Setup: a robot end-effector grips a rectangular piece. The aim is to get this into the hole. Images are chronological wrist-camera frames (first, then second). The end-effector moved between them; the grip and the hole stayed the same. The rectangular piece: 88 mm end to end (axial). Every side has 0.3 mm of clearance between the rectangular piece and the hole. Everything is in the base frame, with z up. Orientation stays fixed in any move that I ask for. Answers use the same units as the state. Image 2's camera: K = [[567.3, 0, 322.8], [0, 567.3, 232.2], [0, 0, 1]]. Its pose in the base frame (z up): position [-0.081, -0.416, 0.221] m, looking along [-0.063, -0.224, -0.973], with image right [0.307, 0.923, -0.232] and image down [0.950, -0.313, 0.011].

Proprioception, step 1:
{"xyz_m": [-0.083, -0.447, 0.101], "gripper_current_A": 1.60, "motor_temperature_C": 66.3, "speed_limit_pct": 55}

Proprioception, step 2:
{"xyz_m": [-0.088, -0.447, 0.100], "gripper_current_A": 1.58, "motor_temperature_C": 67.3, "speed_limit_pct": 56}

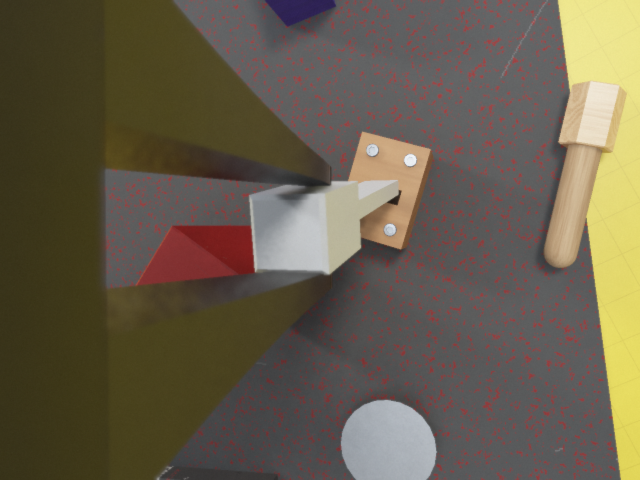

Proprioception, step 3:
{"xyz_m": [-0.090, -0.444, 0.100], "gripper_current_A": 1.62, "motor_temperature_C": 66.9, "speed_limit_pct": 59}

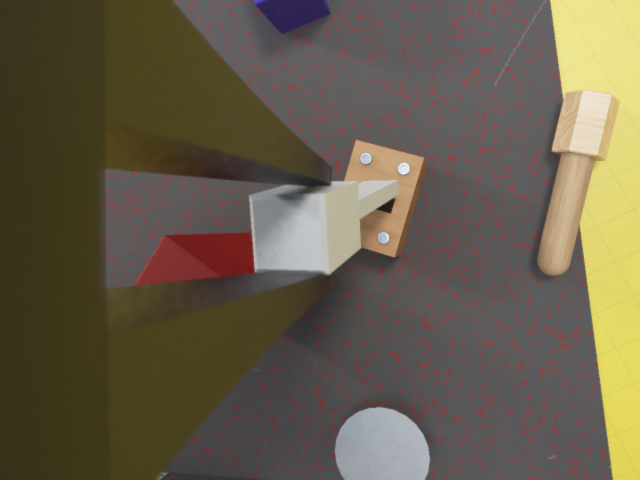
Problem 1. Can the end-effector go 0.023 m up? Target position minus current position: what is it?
[0.000, 0.000, 0.023]

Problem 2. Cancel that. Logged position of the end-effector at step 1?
[-0.083, -0.447, 0.101]
